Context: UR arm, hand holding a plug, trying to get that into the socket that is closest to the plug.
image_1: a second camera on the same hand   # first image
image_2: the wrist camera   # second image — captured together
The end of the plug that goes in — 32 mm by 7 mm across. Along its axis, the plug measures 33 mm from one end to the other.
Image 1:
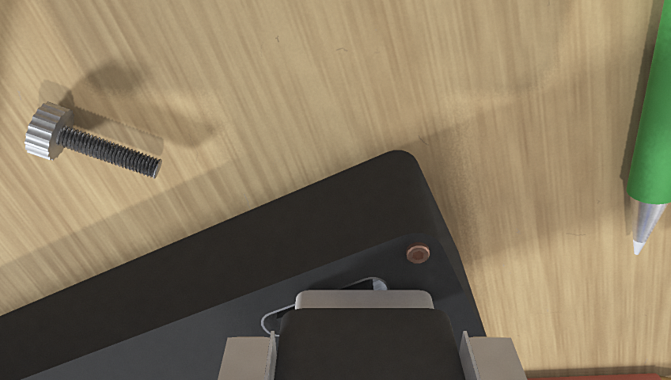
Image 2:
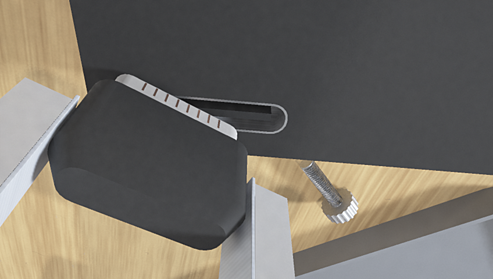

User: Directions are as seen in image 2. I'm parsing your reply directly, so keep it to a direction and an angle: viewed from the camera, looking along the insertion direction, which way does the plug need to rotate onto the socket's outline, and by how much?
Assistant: counterclockwise 26°

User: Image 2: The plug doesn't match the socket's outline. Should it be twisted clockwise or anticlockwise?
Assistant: anticlockwise

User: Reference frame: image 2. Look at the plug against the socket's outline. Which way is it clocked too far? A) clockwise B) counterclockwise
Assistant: A

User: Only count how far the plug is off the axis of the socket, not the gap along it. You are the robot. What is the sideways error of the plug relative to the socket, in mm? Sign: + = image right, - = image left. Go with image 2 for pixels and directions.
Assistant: -10.1 mm

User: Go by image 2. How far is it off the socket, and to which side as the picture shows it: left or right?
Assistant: 10.1 mm to the left

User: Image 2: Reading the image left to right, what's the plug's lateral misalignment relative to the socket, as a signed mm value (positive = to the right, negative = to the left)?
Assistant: -10.1 mm
